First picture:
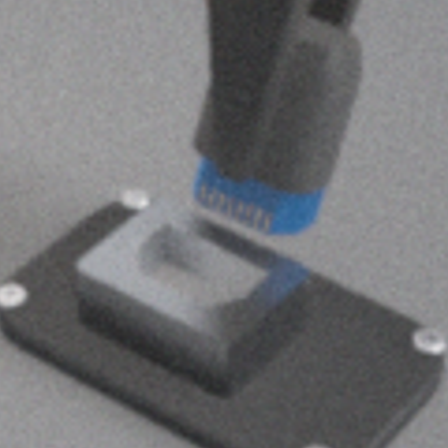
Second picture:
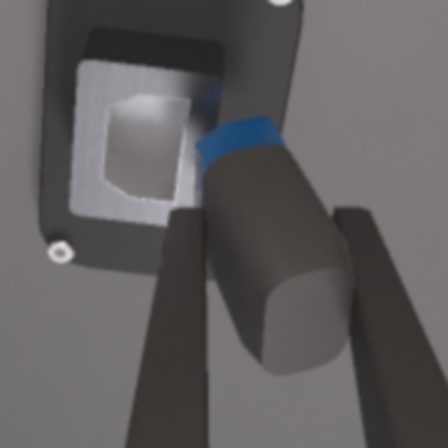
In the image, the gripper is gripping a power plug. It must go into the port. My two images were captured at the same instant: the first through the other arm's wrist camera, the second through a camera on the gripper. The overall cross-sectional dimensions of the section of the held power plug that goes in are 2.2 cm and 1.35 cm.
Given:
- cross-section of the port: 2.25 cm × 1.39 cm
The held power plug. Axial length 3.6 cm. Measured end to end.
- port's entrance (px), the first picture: [193, 267]
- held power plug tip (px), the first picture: [247, 210]
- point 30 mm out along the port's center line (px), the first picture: [199, 129]
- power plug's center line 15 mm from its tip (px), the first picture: [268, 136]
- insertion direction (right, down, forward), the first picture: [-0.04, 0.81, 0.59]
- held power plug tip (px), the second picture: [229, 169]
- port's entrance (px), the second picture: [143, 148]
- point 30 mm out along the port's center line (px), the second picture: [124, 260]
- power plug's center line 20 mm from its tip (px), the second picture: [268, 246]
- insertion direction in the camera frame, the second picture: [0.04, -0.45, 0.89]
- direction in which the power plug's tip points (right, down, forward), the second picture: [-0.29, -0.49, 0.82]
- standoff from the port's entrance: 3.0 mm
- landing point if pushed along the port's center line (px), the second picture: [229, 160]
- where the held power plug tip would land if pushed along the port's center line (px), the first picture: [246, 223]

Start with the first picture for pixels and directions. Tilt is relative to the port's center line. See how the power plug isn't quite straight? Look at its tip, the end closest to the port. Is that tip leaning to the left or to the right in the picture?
Left

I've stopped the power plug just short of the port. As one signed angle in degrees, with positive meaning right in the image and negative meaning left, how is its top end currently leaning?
12°

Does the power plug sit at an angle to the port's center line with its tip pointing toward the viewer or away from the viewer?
toward

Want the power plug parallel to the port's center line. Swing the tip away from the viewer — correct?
yes

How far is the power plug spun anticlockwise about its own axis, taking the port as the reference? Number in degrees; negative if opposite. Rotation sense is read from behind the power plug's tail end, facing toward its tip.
+7

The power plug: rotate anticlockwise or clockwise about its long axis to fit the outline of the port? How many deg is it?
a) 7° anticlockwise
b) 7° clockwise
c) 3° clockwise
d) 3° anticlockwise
b

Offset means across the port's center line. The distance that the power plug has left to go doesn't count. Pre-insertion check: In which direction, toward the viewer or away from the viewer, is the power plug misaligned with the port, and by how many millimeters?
Away from the viewer, 13.3 mm

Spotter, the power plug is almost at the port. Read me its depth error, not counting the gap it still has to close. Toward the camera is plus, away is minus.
-13.3 mm
